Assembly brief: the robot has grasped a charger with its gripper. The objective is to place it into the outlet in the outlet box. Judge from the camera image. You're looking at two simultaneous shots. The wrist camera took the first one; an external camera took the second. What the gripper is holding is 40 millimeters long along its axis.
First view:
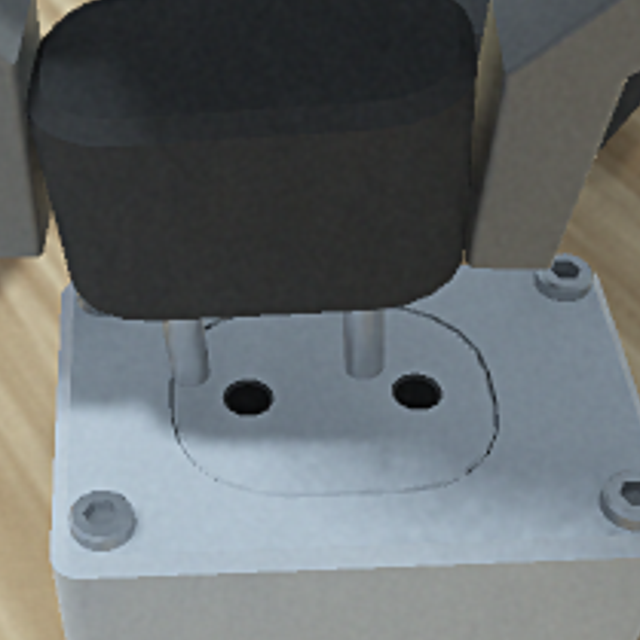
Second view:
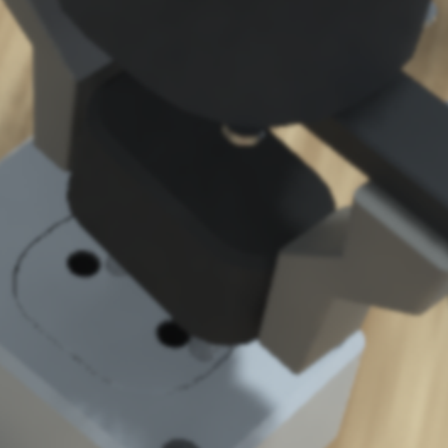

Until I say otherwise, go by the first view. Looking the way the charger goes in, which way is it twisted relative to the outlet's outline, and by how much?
Clockwise, 5°
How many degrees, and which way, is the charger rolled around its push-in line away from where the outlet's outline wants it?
5° clockwise.
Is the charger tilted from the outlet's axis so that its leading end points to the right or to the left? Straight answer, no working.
right
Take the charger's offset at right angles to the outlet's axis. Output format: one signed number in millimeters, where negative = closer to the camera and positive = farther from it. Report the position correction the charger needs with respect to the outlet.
1
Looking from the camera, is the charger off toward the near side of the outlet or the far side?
Near side
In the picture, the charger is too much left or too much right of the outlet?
Too much left
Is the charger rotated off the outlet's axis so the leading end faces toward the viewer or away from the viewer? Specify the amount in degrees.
away, 1°
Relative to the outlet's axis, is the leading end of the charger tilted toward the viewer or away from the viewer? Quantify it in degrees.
away, 1°
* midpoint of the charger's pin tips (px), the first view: (277, 372)
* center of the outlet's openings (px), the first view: (332, 394)
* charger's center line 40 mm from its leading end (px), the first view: (246, 44)
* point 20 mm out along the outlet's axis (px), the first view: (347, 256)
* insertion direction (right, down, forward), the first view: [0.00, 0.60, 0.80]
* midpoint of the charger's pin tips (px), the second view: (159, 308)
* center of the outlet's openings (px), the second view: (128, 298)
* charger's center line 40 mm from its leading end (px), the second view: (212, 154)
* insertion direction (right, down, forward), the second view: [-0.01, 0.67, 0.74]
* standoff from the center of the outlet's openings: 4 mm
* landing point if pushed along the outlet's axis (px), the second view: (157, 322)
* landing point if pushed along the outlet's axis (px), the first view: (276, 395)
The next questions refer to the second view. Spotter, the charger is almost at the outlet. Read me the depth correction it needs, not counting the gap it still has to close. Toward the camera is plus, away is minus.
-4 mm
